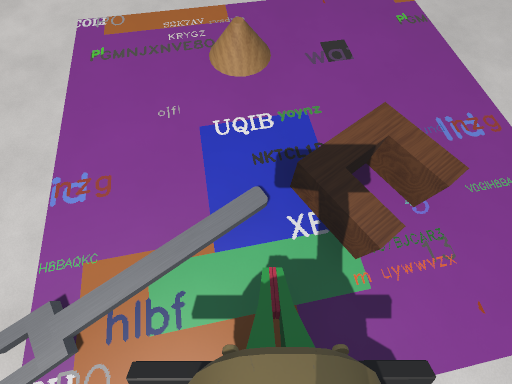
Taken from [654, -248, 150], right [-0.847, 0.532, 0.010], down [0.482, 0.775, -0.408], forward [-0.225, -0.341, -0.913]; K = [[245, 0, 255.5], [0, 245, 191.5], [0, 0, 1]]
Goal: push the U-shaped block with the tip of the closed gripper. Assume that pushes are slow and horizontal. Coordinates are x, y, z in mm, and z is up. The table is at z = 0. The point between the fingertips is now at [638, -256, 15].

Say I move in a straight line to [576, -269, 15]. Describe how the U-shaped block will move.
It slides along with almost no turn.

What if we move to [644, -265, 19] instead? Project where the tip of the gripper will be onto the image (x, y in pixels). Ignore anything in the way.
[252, 260]

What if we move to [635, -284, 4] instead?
[249, 230]

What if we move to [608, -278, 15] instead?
[292, 208]

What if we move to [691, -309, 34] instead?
[123, 230]
